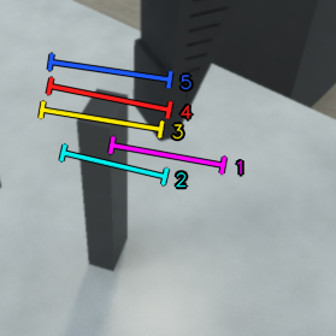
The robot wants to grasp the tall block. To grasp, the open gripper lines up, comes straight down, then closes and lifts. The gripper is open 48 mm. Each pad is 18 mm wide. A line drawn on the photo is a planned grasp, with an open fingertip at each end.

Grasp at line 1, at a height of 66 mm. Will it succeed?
No
